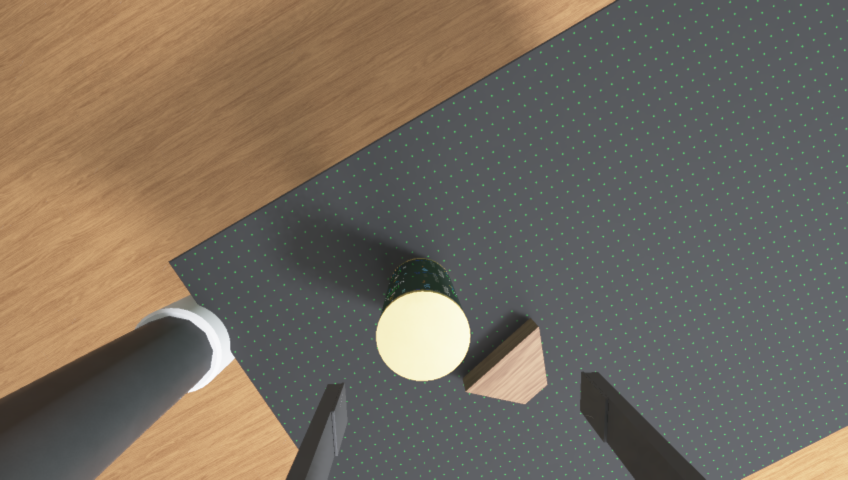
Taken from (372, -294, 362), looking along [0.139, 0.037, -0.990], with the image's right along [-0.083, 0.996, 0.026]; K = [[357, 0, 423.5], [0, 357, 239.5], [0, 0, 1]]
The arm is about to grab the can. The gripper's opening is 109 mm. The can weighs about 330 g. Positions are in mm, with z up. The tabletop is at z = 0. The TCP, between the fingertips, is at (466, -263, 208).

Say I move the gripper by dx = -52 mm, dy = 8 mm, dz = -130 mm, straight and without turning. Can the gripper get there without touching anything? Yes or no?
Yes

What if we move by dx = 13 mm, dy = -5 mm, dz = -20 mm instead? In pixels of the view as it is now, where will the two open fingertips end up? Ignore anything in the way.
(341, 402) and (549, 392)

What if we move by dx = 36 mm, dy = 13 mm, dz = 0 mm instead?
(369, 473) and (595, 461)
